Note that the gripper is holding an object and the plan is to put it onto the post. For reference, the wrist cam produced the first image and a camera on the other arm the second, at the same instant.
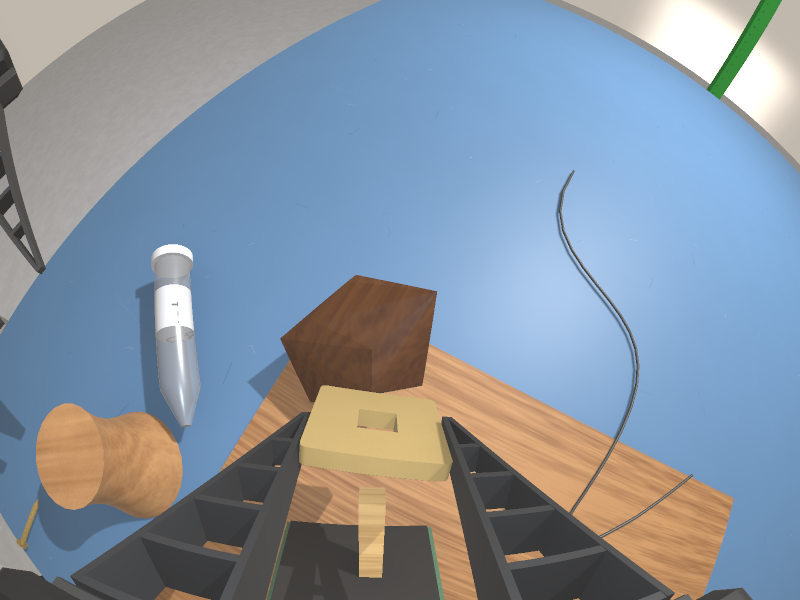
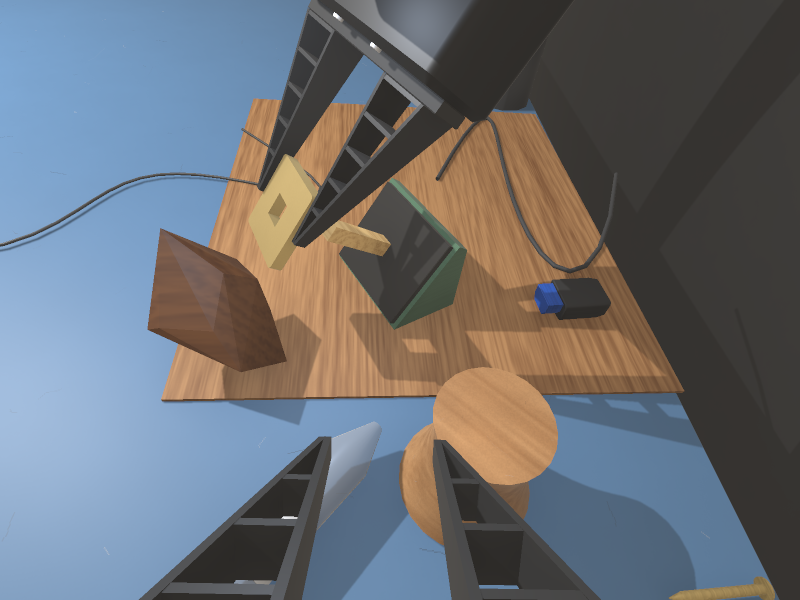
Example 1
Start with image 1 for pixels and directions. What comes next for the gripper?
Tilt the object's rear end 6° to the left, pivoting on its leading end. Shift the object 1.6 mm away from the viewer. Then guide it straight on.

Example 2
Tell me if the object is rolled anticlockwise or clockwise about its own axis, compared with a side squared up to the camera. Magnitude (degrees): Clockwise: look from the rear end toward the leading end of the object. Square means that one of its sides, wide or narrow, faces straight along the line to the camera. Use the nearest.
anticlockwise, 4°
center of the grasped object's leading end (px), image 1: (374, 437)
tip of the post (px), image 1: (372, 495)
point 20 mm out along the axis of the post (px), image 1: (373, 454)
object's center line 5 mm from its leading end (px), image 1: (376, 424)
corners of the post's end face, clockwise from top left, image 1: (359, 487), (385, 487), (385, 504), (358, 503)
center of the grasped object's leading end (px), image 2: (288, 213)
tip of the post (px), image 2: (328, 229)
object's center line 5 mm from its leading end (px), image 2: (280, 210)
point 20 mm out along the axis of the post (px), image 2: (300, 220)
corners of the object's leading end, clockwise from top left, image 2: (296, 157), (324, 202), (280, 272), (258, 223)
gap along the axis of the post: 28.5 mm
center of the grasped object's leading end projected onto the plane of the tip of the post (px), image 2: (329, 226)
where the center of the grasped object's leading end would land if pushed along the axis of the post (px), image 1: (373, 498)
